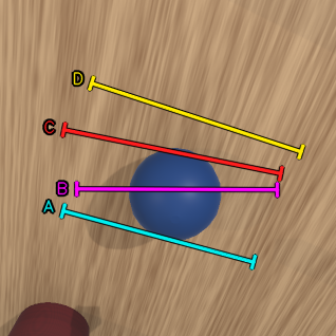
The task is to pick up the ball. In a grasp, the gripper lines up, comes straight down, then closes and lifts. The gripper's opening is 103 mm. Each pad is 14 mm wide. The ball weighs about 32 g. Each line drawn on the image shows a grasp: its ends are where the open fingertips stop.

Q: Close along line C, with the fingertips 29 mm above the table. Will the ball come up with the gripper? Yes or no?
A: No
